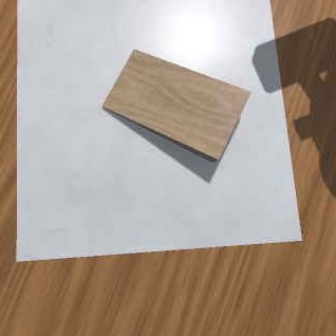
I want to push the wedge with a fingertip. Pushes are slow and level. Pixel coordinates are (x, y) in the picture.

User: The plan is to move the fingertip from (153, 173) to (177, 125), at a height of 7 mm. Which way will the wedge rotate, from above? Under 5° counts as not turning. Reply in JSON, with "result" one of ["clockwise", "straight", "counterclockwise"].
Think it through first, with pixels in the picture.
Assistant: In the picture, it goes mostly up.
The center of mass is at (187, 109).
The push's line passes through the center of mass.
Pushing up, through the center of mass, slides it with almost no turn.
Answer: {"result": "straight"}
